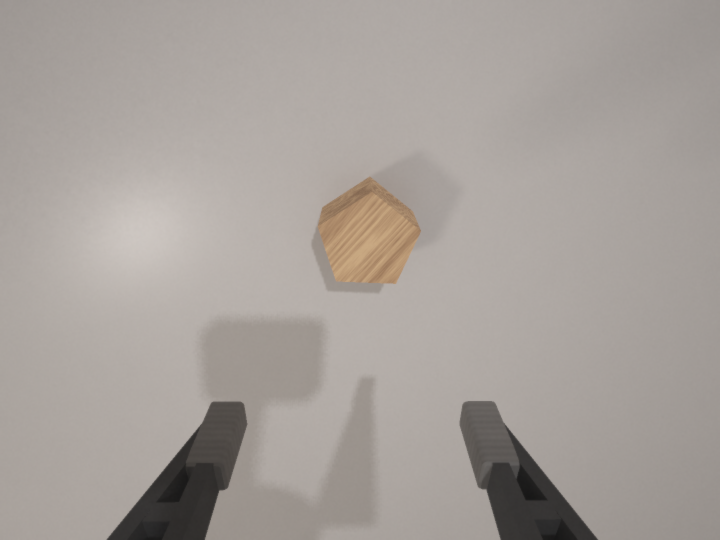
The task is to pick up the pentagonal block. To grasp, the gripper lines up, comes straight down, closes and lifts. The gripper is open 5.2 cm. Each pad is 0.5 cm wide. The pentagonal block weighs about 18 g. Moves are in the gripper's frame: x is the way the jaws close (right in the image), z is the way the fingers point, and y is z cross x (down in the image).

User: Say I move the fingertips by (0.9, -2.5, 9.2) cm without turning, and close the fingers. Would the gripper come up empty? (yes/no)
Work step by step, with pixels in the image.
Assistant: Open fingertips: (313, 202) and (436, 203)
Their height above the table: 1.6 cm
Way in: clear.
The fingers overlap it by 1.1 cm from their tips.
They meet a corner or a slope.
That's too steep for friction to hold.
Answer: yes

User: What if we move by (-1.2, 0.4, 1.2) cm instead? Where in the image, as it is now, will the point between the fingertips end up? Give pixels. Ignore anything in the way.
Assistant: (308, 389)

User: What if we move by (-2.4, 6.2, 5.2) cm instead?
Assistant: (297, 427)

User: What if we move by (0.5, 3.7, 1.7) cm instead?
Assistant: (367, 457)

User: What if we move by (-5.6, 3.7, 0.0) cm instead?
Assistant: (154, 508)
